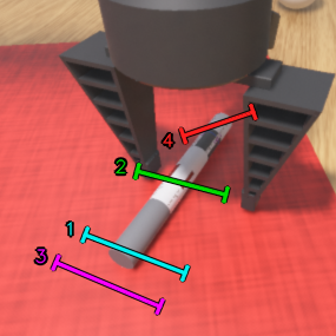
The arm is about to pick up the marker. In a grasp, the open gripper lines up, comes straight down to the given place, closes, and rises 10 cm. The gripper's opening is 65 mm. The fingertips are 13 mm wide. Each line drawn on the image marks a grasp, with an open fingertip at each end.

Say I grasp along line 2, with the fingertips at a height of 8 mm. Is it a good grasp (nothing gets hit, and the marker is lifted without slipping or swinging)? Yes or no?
Yes
